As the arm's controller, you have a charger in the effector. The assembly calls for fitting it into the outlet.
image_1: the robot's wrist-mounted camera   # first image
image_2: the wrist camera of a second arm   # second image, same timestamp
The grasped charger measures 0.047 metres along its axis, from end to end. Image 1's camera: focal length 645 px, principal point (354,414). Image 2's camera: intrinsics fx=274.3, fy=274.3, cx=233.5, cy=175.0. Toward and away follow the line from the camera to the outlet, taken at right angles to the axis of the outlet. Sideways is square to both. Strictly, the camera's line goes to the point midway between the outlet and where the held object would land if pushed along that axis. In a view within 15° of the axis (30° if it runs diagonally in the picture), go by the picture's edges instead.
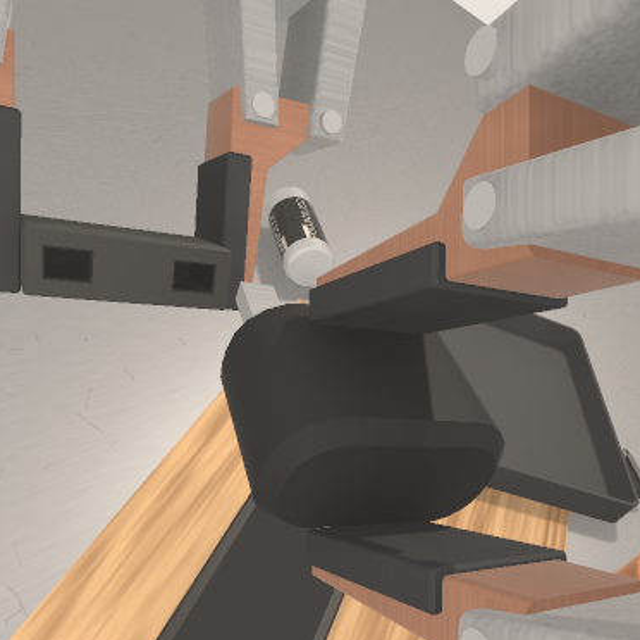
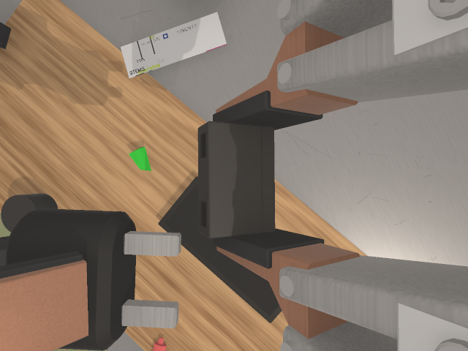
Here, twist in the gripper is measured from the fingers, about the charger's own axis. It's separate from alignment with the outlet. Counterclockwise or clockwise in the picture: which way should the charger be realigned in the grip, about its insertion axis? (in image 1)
counterclockwise
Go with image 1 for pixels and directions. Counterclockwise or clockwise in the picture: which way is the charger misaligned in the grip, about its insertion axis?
clockwise
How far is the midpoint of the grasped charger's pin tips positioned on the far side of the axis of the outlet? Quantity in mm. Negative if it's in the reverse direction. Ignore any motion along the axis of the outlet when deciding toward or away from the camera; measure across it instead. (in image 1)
29.0
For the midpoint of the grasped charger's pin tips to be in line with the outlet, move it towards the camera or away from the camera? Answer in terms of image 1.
Towards
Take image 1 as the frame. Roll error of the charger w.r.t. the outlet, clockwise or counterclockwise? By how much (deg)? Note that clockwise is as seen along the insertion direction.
1.7° clockwise
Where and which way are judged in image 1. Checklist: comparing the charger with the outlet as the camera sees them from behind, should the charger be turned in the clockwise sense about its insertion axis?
No
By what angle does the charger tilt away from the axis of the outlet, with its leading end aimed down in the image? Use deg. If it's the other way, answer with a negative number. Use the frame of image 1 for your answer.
-24.5
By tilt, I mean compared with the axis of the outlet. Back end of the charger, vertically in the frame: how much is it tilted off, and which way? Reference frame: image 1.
24.5°, down
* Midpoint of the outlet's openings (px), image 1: (134,271)
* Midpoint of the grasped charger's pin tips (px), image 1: (307,298)
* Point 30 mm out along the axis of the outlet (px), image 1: (172,303)
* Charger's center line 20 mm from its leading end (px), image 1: (337,366)
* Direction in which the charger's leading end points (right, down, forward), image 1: [-0.31, -0.71, 0.64]
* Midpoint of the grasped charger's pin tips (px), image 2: (178,279)
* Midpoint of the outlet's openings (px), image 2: (203,179)
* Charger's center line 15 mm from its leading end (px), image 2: (131,277)
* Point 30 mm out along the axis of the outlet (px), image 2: (99,180)
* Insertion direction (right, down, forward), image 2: [0.91, 0.00, 0.41]
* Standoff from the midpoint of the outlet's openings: 7.8 mm
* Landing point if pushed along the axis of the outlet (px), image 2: (202,275)
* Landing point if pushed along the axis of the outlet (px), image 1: (292,291)
